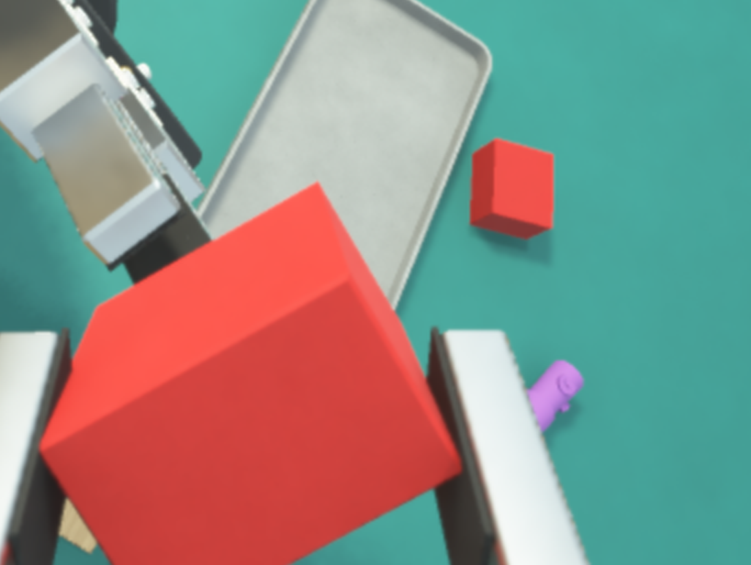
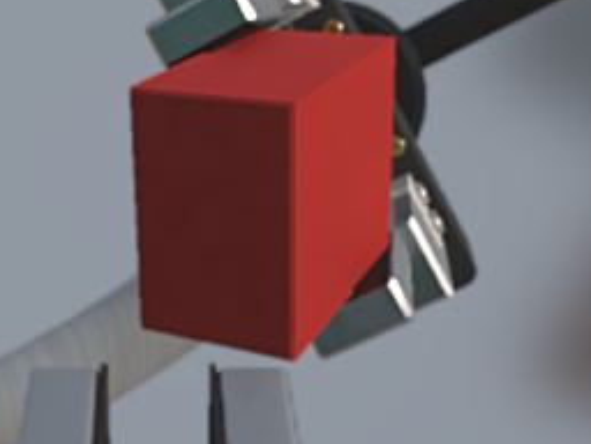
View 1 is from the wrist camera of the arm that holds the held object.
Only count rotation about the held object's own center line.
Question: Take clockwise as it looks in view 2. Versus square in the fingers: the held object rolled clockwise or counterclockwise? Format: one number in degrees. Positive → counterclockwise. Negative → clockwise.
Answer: -30
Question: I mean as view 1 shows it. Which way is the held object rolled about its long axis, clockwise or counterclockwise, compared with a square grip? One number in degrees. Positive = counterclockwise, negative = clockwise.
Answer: 30
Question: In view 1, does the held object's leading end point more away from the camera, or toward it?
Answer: away
